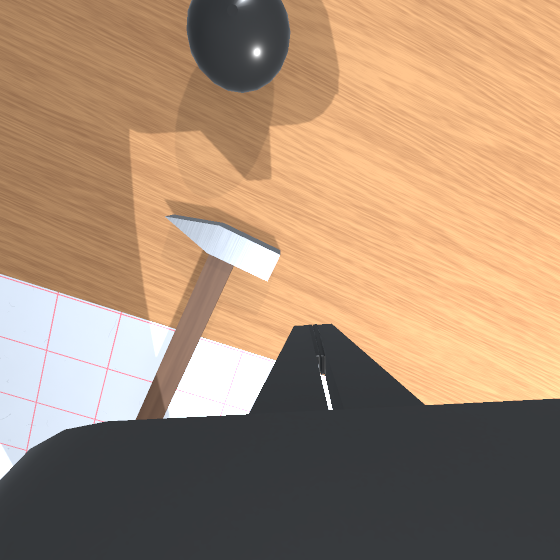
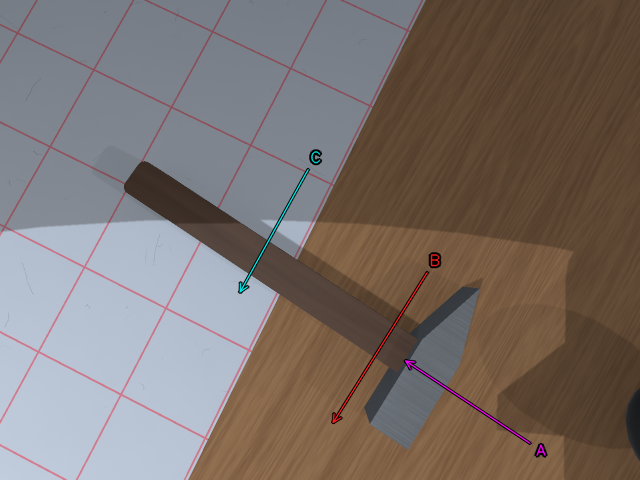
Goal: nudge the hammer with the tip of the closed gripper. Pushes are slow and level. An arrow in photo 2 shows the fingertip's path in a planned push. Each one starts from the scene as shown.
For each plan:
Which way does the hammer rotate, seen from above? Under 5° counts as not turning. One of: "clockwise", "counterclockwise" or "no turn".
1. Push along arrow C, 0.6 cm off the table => counterclockwise
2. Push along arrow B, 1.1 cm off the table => counterclockwise
